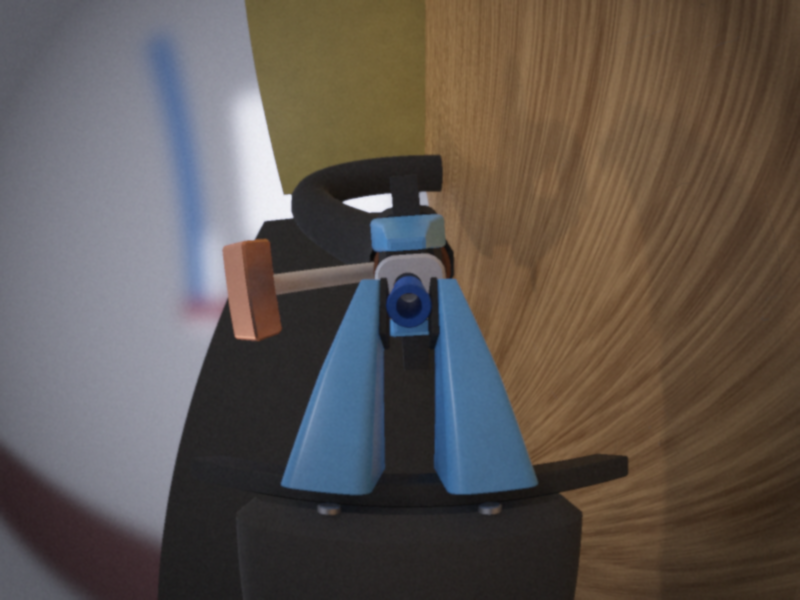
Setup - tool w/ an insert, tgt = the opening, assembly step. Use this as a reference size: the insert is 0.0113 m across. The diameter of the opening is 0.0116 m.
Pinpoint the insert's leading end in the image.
(408, 292)

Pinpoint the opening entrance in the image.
(408, 287)

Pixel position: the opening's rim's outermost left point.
(393, 287)

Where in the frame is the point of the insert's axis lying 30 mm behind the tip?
(409, 305)

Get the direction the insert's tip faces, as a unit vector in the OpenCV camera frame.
[0.03, -0.13, 0.99]

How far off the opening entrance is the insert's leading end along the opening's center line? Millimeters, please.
Can't tell exactly from nearly end-on: probably 9 to 23 mm. A look from the side would help.

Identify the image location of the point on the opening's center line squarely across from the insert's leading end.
(407, 292)
